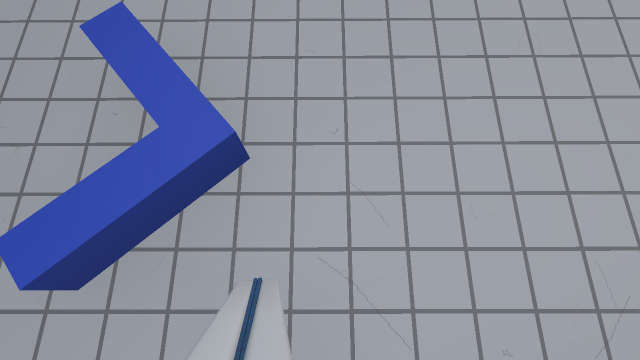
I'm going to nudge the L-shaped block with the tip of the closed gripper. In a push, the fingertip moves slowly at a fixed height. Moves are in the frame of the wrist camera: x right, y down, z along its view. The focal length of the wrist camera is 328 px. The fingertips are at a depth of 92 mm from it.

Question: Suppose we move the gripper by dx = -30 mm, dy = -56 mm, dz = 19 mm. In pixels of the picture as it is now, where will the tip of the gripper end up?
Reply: (181, 105)

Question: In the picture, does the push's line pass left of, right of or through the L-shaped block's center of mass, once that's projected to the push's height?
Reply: Right of it

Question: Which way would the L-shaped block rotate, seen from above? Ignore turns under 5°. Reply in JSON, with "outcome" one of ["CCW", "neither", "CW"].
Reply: {"outcome": "CCW"}

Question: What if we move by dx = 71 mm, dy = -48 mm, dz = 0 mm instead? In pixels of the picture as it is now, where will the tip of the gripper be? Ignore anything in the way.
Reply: (513, 120)
